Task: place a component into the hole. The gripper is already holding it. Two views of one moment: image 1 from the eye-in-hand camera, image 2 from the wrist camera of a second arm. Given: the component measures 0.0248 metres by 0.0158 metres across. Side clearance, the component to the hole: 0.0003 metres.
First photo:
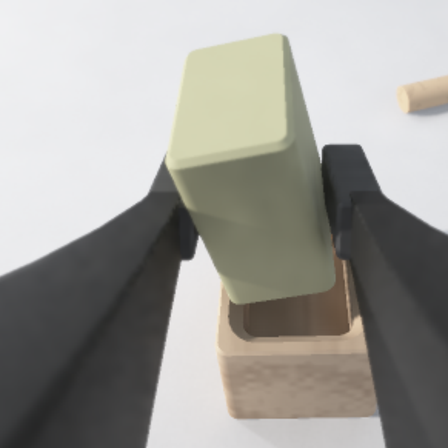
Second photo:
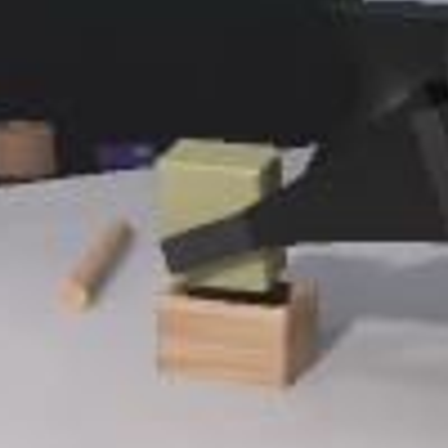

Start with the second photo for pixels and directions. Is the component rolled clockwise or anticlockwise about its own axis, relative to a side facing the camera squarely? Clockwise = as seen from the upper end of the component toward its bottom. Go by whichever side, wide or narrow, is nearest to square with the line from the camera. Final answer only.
clockwise

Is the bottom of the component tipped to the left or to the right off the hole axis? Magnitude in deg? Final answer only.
4° right

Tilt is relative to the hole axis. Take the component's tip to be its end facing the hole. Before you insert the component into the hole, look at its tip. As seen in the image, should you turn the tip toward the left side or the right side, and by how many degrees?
The left side, 4 degrees

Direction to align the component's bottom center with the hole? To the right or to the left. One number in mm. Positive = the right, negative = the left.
2.3

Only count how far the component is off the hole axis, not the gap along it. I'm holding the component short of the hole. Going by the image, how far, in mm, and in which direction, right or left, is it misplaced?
2.3 mm, left

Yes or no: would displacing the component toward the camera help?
No

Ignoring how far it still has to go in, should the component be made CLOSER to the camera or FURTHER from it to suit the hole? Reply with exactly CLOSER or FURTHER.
FURTHER

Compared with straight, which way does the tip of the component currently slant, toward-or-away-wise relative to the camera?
Away from the camera
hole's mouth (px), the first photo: (295, 255)
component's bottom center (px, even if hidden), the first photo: (281, 231)
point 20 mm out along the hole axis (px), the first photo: (291, 165)
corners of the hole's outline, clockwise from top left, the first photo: (248, 197), (340, 194), (355, 327), (240, 329)
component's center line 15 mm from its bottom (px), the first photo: (258, 165)
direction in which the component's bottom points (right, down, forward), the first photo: [0.23, 0.79, 0.57]
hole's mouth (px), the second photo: (238, 289)
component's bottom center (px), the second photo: (228, 275)
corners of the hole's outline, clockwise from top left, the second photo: (173, 292), (201, 275), (300, 286), (276, 304)
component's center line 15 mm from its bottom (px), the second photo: (223, 214)
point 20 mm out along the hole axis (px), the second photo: (237, 205)
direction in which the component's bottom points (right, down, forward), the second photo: [0.01, 0.83, 0.55]
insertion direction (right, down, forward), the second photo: [-0.04, 0.92, 0.40]
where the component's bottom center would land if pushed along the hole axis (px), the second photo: (228, 291)
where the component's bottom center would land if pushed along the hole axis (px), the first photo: (282, 247)
